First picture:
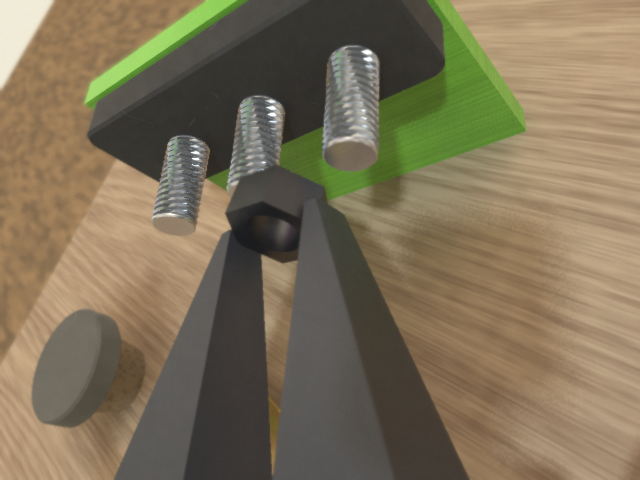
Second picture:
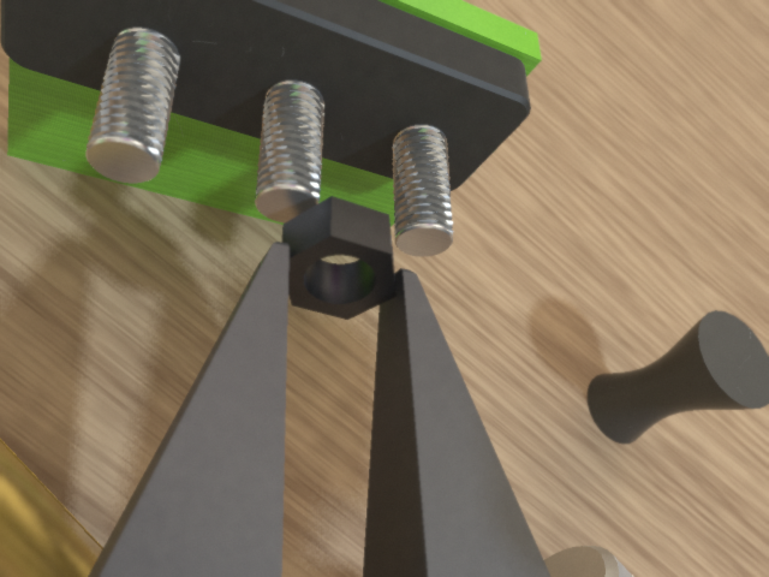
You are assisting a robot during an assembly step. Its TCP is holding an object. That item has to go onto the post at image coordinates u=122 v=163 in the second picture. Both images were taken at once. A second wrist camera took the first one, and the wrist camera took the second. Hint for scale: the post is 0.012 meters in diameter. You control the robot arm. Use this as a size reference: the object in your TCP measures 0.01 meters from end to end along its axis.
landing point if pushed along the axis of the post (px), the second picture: (340, 222)
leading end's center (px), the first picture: (286, 198)
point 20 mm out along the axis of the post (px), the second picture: (99, 268)

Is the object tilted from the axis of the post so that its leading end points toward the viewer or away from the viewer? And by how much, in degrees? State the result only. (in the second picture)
away, 13°

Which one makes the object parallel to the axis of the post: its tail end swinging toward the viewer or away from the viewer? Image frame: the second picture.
away
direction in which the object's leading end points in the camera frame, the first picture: [0.24, -0.80, 0.55]
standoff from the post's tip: 3.8 mm
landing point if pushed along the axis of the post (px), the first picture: (287, 183)
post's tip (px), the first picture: (173, 226)

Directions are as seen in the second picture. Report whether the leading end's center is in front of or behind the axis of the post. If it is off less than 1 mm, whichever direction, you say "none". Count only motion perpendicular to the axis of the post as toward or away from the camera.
behind

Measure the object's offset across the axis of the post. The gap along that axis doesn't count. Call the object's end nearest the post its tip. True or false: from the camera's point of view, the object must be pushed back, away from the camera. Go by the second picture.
False
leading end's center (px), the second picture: (340, 240)

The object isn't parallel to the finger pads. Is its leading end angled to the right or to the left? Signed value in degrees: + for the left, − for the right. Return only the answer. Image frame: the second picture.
-5
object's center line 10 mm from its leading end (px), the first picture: (273, 233)
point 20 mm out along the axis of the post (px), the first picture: (159, 297)

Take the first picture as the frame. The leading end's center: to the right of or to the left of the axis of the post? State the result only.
right

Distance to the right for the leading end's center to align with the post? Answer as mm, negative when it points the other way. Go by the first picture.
-25.5
